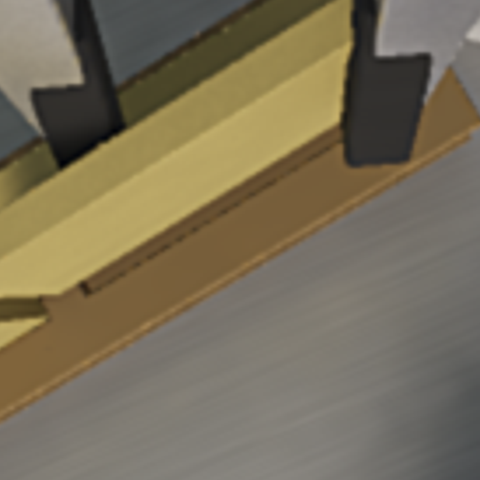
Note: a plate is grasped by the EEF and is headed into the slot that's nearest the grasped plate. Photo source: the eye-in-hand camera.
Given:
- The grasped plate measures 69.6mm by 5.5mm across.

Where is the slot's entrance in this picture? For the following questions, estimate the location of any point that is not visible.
(237, 182)

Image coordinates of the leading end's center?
(224, 172)

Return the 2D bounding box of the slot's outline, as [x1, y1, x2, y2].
[70, 66, 412, 294]

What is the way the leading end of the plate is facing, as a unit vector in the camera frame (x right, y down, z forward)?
[0.11, -0.05, 0.99]

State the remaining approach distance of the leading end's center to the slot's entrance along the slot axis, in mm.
Hard to tell from nearly end-on: about 6 to 28 mm. A look from the side would help.

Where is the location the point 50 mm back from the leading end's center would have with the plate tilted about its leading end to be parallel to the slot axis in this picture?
(178, 134)

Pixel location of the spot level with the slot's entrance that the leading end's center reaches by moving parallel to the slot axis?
(237, 183)

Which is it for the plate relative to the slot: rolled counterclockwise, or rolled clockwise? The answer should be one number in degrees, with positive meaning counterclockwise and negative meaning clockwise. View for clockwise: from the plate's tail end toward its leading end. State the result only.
0.0

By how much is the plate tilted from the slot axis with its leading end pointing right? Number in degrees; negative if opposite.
0.0

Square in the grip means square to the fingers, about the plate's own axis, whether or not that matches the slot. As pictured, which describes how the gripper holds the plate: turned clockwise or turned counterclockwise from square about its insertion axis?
It's held turned counterclockwise from square.

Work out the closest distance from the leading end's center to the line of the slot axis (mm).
0 mm
